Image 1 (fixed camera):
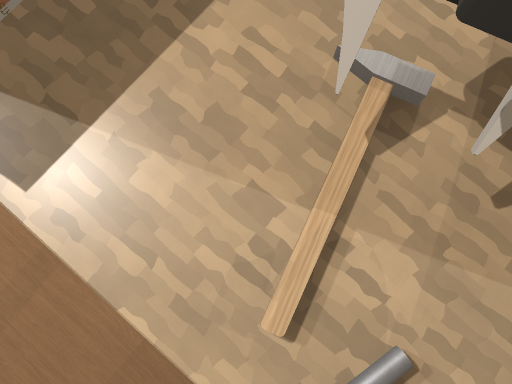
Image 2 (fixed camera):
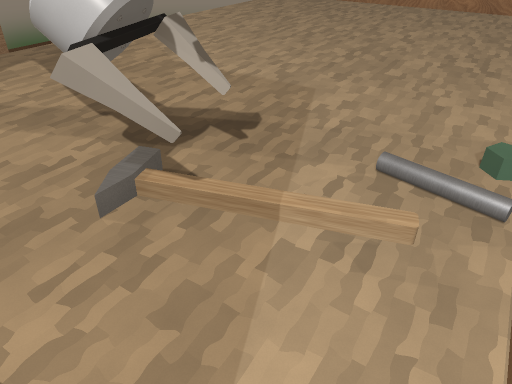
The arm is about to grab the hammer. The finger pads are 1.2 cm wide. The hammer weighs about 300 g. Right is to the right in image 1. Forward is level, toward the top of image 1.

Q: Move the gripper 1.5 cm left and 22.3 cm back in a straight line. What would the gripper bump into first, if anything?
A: Nothing
